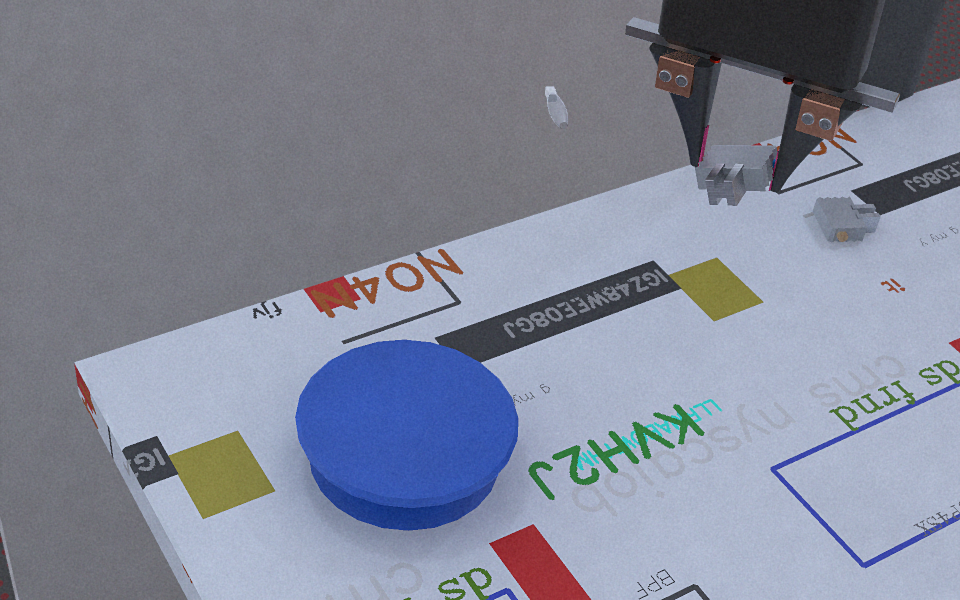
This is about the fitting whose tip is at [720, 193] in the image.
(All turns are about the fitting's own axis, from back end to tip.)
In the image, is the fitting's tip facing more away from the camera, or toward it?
Toward

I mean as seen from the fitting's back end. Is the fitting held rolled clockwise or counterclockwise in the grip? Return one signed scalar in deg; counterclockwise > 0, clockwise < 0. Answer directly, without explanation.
-19
